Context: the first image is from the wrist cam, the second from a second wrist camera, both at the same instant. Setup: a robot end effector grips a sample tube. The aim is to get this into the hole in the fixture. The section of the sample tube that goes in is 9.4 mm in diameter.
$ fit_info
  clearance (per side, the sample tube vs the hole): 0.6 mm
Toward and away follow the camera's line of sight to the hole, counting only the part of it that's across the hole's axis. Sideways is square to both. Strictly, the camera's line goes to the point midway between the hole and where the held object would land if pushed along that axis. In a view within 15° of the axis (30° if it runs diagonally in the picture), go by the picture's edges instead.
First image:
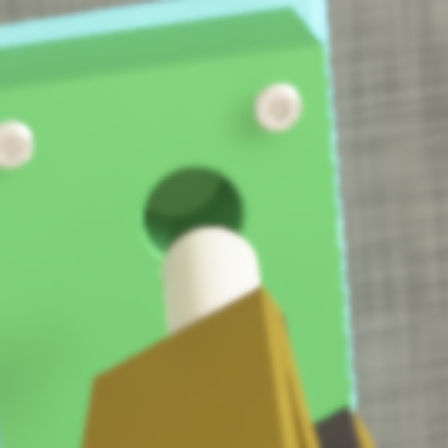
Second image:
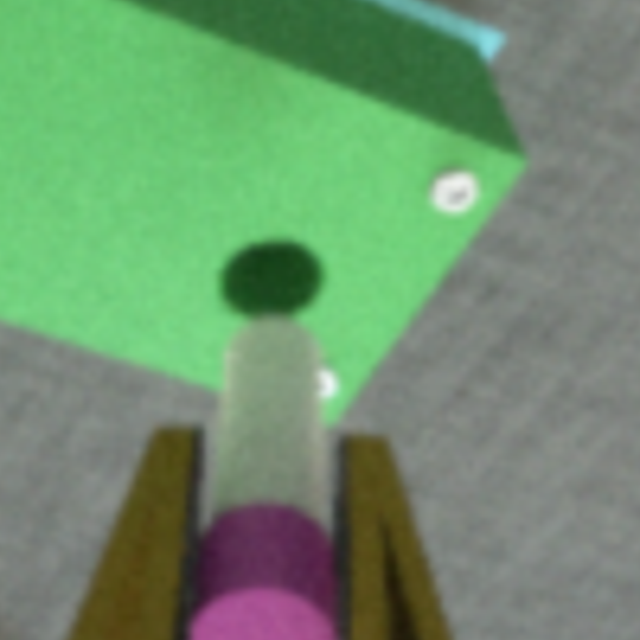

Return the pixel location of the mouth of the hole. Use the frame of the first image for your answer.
(193, 217)

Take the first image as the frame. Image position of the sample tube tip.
(208, 265)

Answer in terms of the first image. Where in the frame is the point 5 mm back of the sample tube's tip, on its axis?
(212, 292)

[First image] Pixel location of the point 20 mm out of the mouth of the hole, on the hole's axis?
(217, 277)

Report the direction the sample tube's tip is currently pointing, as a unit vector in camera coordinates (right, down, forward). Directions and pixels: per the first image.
[0.00, -0.58, 0.81]

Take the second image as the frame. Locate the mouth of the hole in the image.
(271, 281)

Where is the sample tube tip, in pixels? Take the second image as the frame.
(274, 353)

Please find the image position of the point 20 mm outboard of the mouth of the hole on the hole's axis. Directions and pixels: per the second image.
(301, 419)

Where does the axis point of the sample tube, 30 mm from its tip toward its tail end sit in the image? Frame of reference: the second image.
(266, 551)

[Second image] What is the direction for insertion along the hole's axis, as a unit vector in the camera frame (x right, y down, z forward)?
[-0.11, -0.59, 0.80]

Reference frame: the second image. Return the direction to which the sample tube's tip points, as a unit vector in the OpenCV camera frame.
[0.06, -0.45, 0.89]

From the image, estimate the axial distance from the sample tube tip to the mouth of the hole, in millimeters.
11.5 mm

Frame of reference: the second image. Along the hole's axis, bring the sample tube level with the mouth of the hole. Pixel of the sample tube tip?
(258, 277)

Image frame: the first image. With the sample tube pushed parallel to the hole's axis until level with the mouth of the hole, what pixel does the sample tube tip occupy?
(194, 231)

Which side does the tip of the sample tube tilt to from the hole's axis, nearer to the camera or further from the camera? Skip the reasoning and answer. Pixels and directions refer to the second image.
Further

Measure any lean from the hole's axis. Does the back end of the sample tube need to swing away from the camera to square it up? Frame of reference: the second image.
Yes

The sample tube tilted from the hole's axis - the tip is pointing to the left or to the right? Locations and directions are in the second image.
Right

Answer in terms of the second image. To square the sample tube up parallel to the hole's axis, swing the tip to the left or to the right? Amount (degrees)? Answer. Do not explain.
Left, 8°

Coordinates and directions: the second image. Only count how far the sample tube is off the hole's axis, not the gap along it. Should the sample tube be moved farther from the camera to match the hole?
Yes

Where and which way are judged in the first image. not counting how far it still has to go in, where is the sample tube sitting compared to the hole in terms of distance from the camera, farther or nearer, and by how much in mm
farther, 1.5 mm
